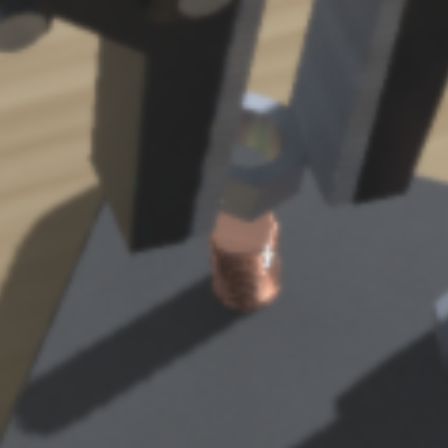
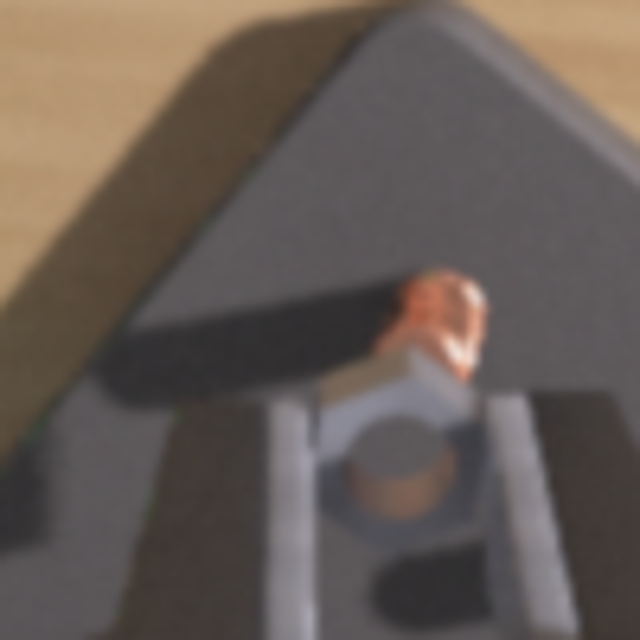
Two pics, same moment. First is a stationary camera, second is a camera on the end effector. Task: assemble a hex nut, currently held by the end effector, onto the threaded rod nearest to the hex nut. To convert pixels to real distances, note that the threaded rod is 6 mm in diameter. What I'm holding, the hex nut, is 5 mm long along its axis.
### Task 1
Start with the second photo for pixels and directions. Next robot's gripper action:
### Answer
Tilt the hex nut's rear end 11° left and 5° farther from the camera, pivoting on its leading end. Then push it straight on.
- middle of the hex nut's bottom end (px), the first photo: (237, 173)
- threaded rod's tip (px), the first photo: (241, 226)
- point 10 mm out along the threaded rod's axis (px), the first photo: (236, 164)
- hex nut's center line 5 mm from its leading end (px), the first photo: (245, 137)
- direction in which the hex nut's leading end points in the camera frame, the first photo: [-0.21, 0.65, 0.73]
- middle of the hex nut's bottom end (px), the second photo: (394, 430)
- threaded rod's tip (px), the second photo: (417, 370)
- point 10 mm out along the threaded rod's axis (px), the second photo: (390, 437)
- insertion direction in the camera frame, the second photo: [0.16, -0.23, 0.96]
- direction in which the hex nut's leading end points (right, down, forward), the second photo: [-0.04, -0.22, 0.97]
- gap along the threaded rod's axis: 9 mm
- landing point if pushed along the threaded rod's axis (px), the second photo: (417, 372)
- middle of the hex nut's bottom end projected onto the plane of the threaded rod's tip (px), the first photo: (242, 227)
